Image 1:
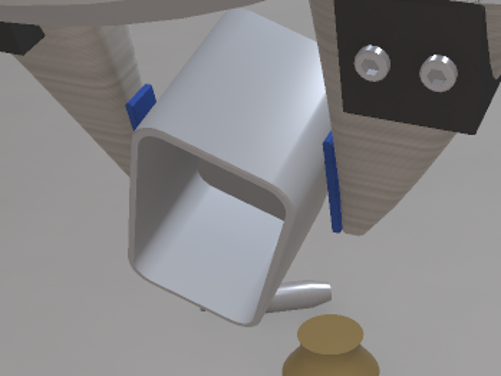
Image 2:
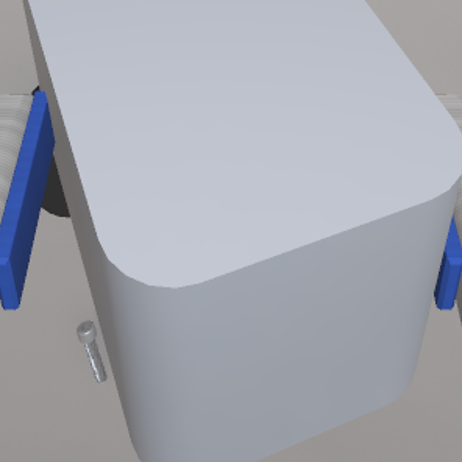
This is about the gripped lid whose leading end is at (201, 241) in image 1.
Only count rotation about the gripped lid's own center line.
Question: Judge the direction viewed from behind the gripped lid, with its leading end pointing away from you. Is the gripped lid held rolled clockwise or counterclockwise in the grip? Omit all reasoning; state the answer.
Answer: Counterclockwise

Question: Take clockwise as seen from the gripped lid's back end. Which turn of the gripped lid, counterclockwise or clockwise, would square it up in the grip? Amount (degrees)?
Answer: Clockwise, 21 degrees

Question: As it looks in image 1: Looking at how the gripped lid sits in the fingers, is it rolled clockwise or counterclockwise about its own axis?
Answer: Clockwise
